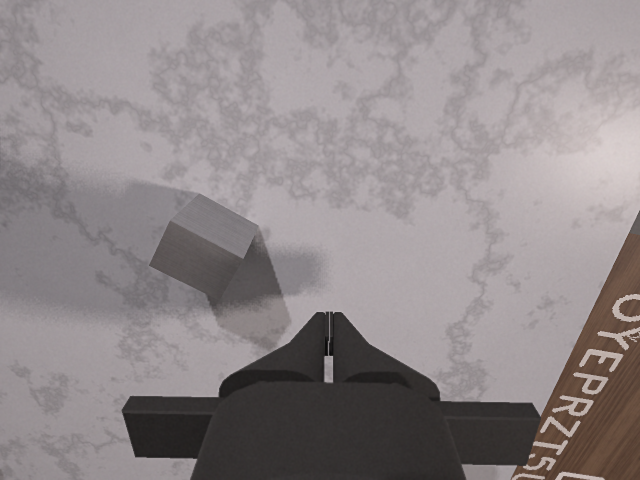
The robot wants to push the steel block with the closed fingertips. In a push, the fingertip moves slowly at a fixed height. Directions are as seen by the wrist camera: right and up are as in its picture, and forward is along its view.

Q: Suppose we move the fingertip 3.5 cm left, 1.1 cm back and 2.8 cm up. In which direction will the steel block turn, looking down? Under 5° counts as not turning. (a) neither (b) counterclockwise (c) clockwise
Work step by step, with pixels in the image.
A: The push goes from (329, 320) to (235, 251).
In the image, it goes mostly left.
The center of mass is at (208, 243). Projected to the push's height, it's at (204, 250).
The push's line passes above the center of mass.
Pushing left, above the center of mass, turns it counterclockwise.
Answer: b
